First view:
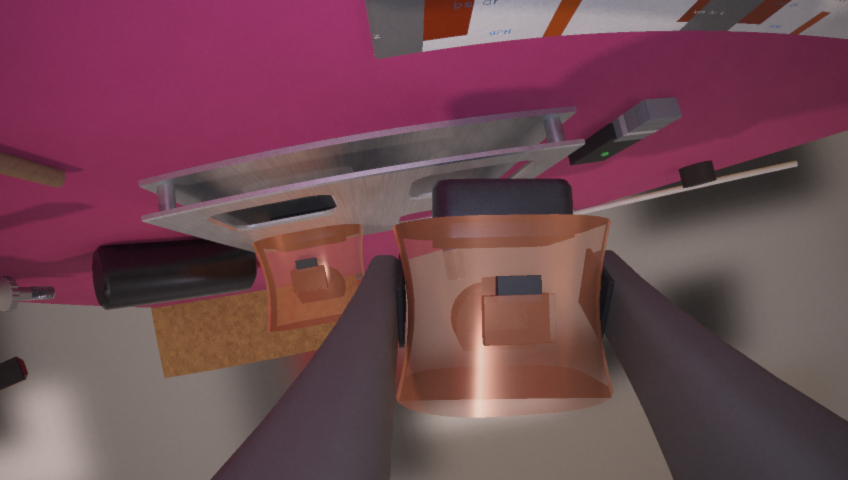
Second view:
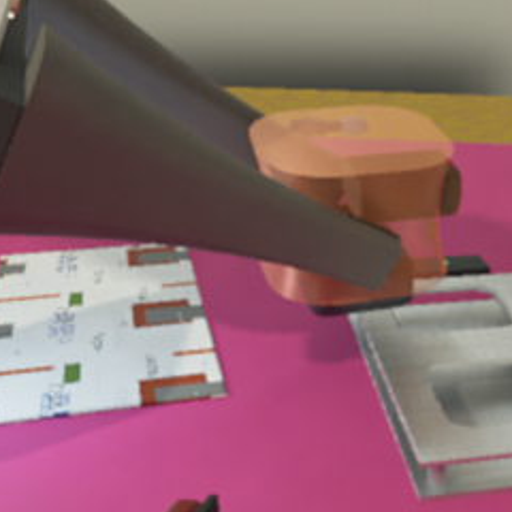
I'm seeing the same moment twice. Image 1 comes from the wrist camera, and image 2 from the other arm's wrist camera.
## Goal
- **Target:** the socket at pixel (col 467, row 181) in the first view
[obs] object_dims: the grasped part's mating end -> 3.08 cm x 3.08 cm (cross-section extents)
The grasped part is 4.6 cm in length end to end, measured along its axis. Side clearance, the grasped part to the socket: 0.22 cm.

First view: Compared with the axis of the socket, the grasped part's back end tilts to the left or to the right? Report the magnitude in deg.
Left, 9°
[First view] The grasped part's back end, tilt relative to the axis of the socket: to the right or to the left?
Left
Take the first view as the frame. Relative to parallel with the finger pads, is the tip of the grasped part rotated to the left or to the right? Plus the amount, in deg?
0°
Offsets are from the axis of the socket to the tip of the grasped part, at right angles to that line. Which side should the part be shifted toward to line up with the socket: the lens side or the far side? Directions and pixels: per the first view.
the far side
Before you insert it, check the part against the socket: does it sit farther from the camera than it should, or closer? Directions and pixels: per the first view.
Closer
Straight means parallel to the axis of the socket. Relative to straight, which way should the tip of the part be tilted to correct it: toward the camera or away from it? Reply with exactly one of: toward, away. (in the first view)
toward
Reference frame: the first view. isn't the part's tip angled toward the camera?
no
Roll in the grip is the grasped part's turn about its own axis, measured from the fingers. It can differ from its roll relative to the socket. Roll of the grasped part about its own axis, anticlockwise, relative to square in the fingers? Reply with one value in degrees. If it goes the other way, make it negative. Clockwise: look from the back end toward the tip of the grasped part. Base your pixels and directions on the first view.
1
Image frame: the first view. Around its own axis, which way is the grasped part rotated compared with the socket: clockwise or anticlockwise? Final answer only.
Anticlockwise
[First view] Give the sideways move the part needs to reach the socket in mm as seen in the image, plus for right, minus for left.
-6.9 mm
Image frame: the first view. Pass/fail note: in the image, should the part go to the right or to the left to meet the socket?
To the left
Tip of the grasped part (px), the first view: x=495, y=191
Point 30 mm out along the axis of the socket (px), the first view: x=486, y=278
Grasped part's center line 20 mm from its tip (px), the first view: x=498, y=275
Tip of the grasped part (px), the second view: x=351, y=287
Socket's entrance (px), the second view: x=449, y=307
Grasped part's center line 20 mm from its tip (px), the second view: x=351, y=226
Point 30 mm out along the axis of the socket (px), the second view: x=451, y=213
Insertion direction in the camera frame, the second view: [-0.02, 0.89, 0.45]
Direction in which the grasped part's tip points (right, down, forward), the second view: [-0.06, 0.81, 0.59]
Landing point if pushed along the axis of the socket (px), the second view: x=352, y=315
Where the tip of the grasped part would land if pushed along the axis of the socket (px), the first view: x=488, y=155
